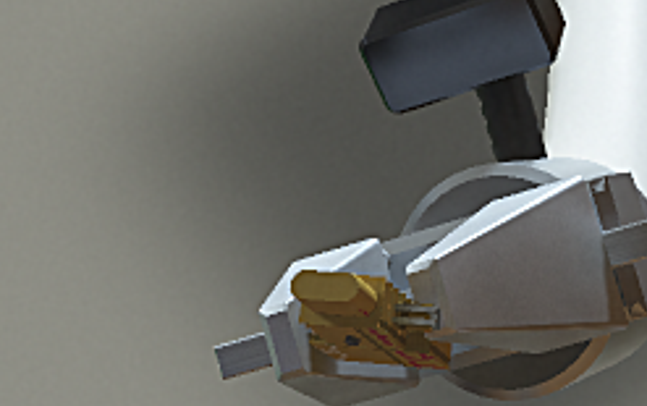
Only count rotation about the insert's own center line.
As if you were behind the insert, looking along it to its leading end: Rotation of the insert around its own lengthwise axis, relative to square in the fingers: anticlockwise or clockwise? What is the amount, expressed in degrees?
anticlockwise, 18°

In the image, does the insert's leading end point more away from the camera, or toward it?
toward

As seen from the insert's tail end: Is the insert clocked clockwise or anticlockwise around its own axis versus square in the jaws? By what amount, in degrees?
anticlockwise, 18°

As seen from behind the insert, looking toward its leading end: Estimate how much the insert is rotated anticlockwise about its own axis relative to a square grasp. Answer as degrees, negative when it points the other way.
18
